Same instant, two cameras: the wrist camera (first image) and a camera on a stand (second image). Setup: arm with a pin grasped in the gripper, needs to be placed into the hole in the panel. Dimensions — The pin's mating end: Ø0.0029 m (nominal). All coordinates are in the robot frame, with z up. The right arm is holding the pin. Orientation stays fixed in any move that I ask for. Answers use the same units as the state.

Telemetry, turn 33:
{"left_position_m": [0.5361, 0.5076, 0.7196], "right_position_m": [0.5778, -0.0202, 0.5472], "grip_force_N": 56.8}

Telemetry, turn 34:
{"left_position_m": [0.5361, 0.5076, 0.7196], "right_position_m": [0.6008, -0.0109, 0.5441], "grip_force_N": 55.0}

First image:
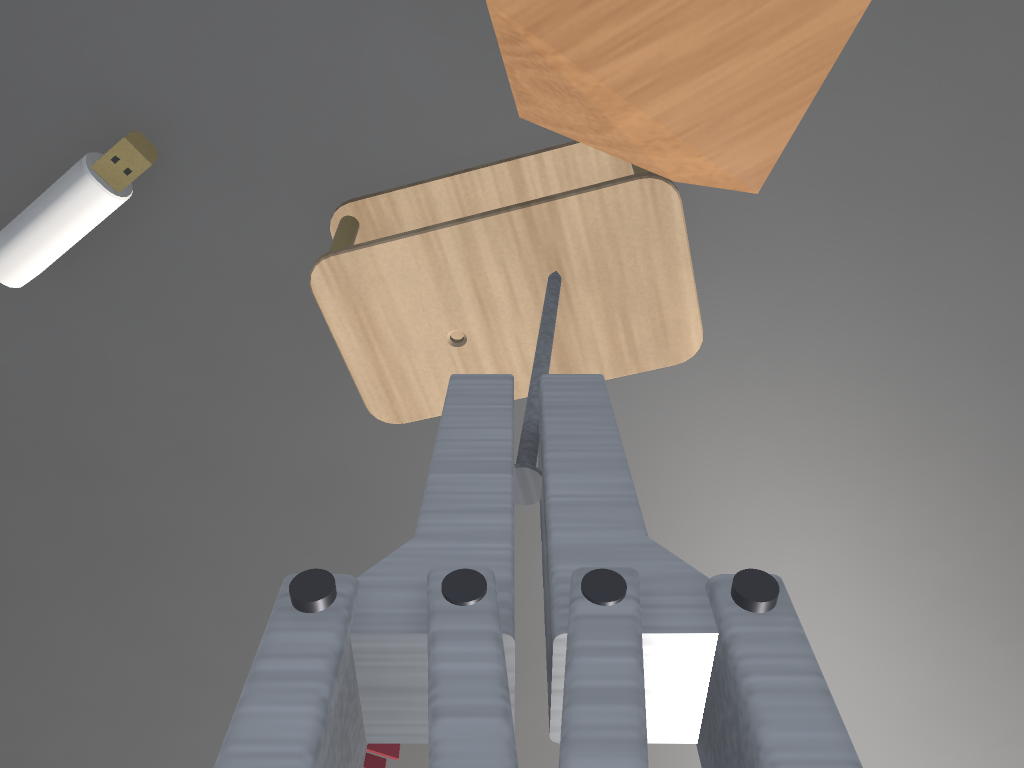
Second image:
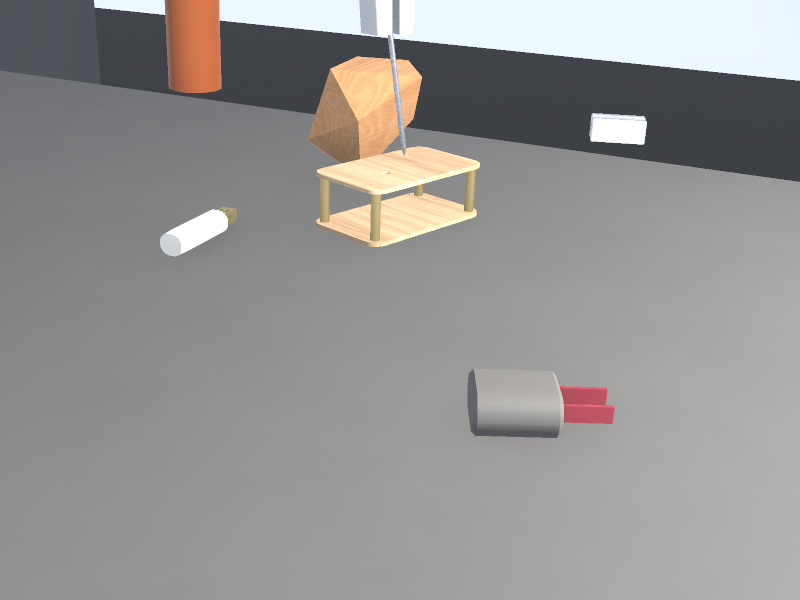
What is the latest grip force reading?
55.0 N
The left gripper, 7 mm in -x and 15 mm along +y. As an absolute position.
[0.5291, 0.5226, 0.7196]
